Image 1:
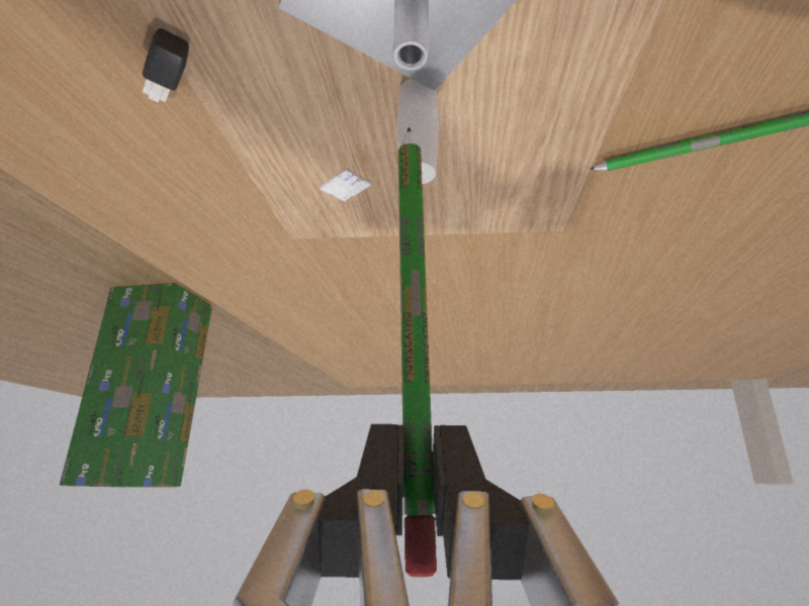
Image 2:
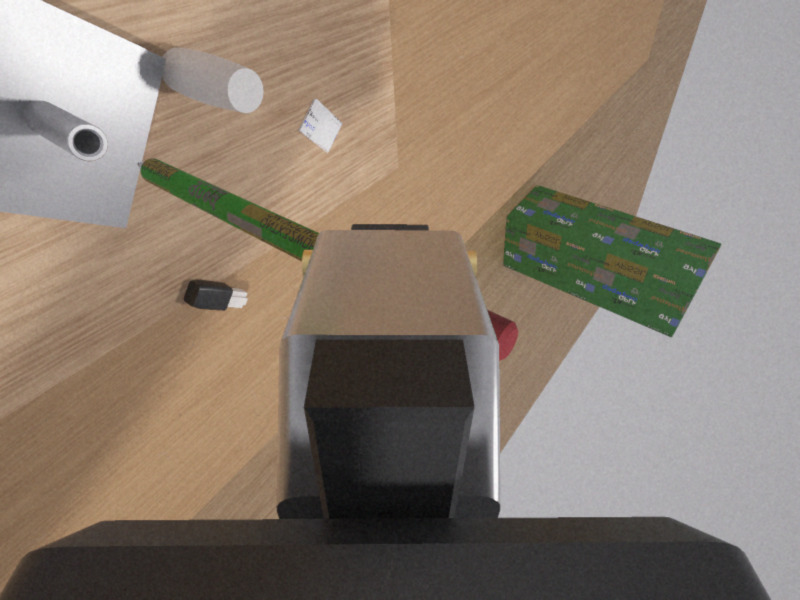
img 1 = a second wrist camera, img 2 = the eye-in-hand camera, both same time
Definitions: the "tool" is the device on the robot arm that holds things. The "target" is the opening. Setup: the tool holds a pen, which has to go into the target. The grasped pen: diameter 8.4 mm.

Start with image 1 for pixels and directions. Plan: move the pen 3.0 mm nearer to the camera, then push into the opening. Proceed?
No. Tilt the pen's tail end 2° to the left, pivoting on its leading end. Then make that move, and push it straight in.
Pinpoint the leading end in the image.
(409, 128)
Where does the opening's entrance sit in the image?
(410, 56)
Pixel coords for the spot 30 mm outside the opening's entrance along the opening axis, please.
(409, 117)
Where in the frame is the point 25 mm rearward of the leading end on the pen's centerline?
(410, 185)
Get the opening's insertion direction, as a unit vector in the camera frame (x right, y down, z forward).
[0.02, -0.93, 0.36]
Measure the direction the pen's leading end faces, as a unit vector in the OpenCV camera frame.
[-0.02, -0.93, 0.36]
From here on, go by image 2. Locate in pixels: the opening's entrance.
(88, 142)
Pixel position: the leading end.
(138, 163)
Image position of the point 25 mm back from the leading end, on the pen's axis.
(176, 182)
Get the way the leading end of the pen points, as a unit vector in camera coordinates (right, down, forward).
[-0.77, -0.38, 0.51]
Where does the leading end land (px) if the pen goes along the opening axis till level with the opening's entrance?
(96, 141)
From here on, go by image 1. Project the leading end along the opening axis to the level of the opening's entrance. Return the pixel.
(410, 62)
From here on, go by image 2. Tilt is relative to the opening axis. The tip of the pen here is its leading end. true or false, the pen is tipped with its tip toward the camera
false
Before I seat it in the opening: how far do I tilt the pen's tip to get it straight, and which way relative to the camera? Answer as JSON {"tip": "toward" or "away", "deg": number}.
{"tip": "toward", "deg": 2}
